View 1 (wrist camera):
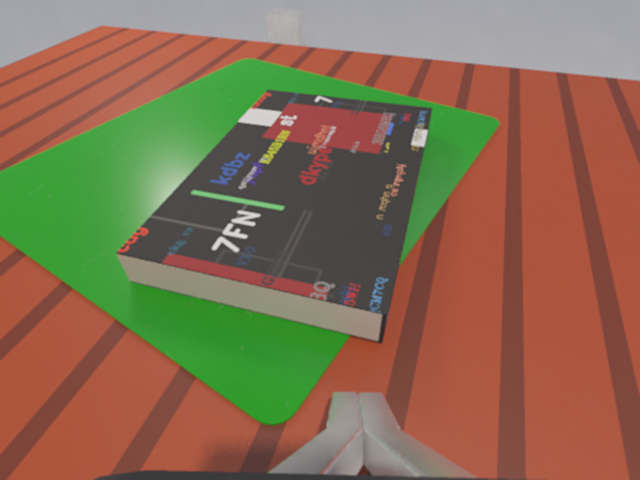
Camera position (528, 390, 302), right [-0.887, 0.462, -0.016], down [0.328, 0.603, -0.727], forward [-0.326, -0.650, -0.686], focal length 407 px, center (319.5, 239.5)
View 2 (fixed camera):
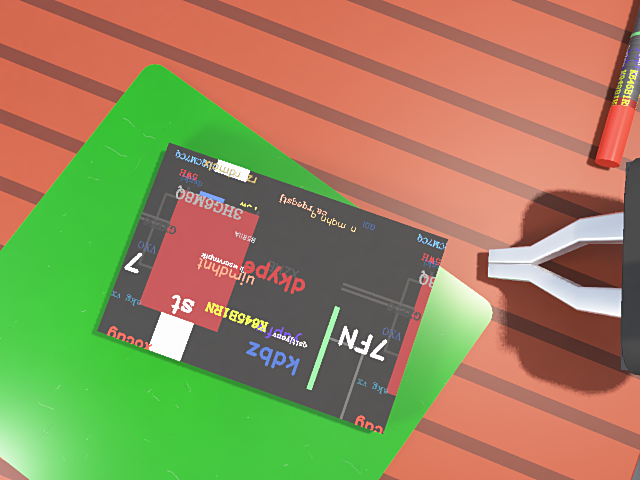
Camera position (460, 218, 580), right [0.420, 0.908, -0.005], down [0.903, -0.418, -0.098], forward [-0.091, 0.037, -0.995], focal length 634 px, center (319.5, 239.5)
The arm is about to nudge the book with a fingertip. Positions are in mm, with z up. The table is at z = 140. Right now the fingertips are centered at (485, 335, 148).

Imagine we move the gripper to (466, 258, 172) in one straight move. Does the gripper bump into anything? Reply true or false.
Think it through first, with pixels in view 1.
Path of the gripper's tip: (357, 408) to (311, 227)
Height above the table: 8 mm to 32 mm
After 39 mm, a finger hits the book at (355, 307).
Answer: true
